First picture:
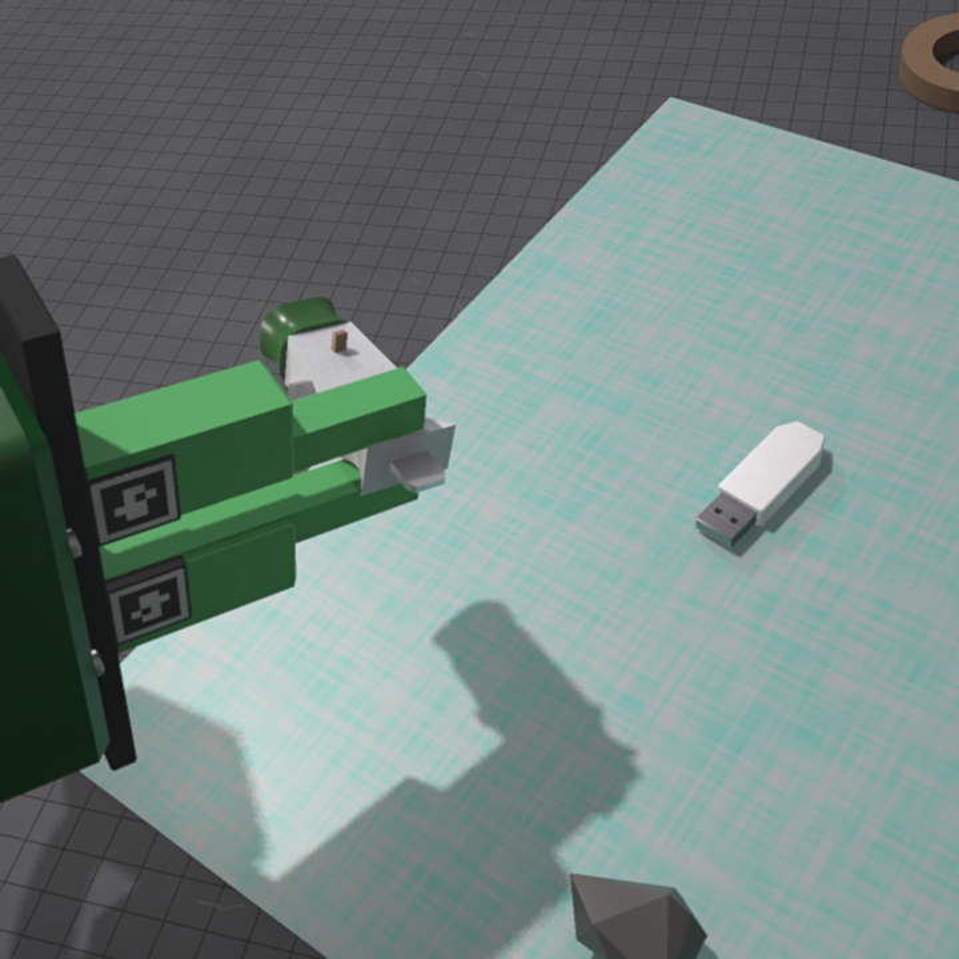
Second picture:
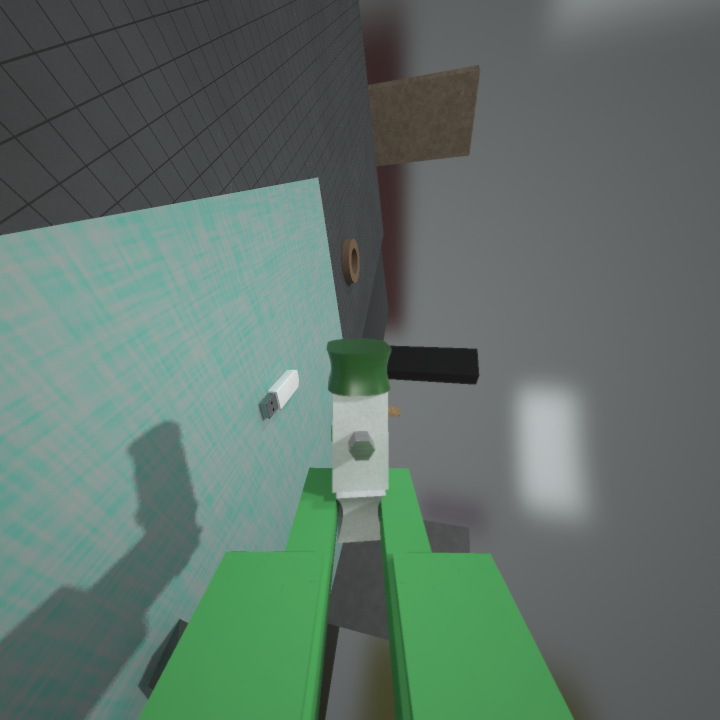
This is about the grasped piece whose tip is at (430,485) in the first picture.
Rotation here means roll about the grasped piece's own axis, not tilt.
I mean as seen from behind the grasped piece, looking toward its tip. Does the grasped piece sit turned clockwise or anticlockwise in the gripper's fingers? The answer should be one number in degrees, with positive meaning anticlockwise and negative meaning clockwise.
5

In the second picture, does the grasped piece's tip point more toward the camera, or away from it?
Away

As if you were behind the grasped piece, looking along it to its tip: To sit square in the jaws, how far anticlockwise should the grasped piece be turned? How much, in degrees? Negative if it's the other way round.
-5
